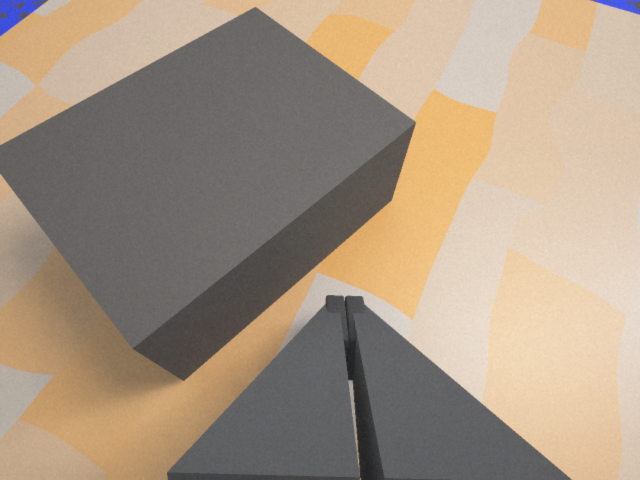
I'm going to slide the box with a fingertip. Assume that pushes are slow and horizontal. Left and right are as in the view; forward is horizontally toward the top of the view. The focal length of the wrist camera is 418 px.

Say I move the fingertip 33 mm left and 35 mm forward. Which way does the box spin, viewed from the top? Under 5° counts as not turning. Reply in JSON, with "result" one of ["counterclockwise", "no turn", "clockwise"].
{"result": "no turn"}

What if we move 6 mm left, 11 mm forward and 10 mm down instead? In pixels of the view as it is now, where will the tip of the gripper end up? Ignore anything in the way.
(323, 293)

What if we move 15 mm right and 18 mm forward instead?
(383, 265)
